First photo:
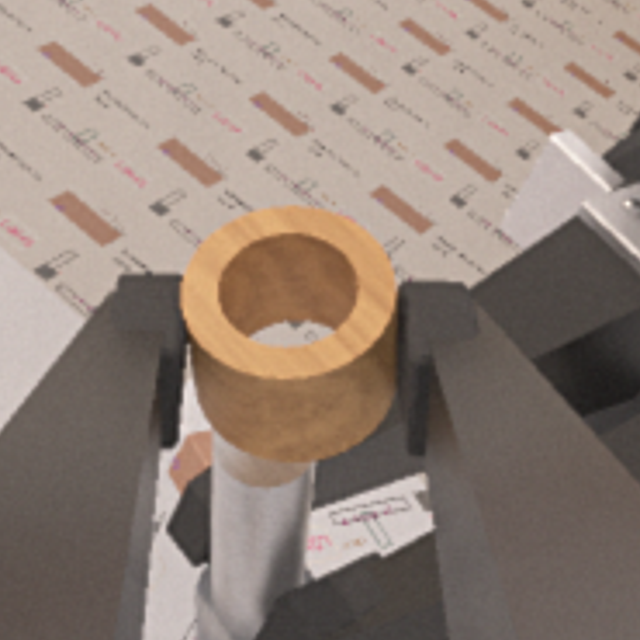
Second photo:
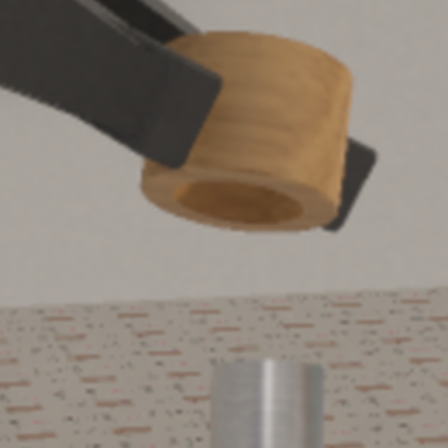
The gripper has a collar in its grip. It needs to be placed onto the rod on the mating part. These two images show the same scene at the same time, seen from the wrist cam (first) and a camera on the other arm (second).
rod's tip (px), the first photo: [265, 439]
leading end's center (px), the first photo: [295, 375]
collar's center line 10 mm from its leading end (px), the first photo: [290, 313]
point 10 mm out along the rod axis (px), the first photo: [267, 390]
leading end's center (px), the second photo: [238, 202]
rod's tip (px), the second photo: [268, 370]
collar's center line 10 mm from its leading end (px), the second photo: [250, 107]
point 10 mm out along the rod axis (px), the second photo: [270, 270]
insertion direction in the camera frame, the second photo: [-0.02, 0.99, -0.16]
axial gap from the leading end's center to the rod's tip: 16.6 mm
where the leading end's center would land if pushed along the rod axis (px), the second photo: [234, 368]
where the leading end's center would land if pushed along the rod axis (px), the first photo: [289, 458]

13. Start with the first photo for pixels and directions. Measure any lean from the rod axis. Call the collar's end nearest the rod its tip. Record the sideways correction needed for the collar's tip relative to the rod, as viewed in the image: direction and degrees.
Left, 5°

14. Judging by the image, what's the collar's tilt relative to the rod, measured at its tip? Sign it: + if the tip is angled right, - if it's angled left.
5°

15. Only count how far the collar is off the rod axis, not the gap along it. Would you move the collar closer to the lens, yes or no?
No

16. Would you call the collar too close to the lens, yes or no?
Yes

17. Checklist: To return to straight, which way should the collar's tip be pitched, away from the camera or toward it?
The tip should be pitched 4° away from the camera.

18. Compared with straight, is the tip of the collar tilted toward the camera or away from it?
The tip is tilted 4° toward the camera.

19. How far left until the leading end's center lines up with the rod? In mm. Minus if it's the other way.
+2.7

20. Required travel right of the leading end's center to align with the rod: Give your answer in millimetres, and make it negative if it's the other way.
-2.7

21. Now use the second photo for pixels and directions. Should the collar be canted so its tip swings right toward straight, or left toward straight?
Right

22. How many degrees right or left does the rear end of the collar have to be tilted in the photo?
6° left.
